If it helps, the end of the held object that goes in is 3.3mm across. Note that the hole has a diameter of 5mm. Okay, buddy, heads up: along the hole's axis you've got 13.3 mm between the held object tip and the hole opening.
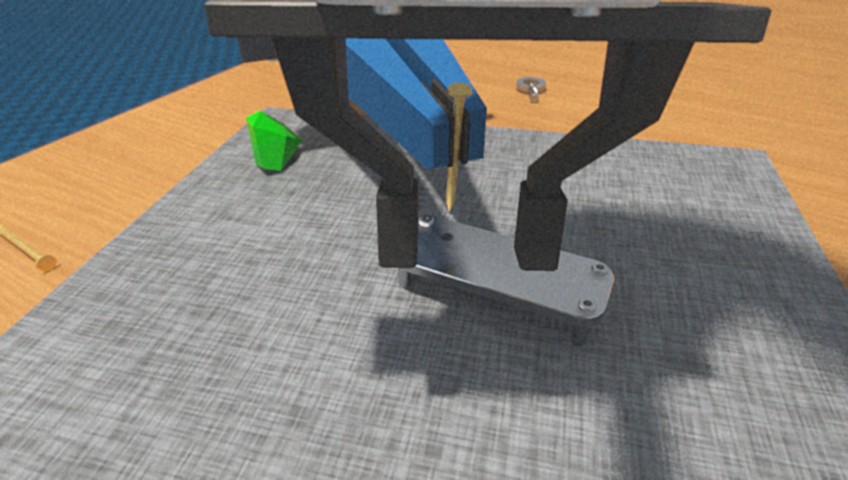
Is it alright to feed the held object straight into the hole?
Not yet. Tilt the held object's rear end 3 degrees left and 7 degrees away from the camera, pivoting on its lower end. Shift the held object 1.5 mm away from the camera. Then push it straight in.
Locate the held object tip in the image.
x=449, y=210
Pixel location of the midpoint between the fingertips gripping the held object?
x=459, y=141
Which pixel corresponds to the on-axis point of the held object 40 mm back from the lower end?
x=457, y=114
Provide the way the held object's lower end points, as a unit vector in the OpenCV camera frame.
[-0.03, 0.69, 0.72]
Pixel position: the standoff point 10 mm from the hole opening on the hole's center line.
x=447, y=215
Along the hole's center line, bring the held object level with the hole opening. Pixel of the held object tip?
x=449, y=239
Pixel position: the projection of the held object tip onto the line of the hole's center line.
x=447, y=208
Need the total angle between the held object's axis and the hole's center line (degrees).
8 degrees
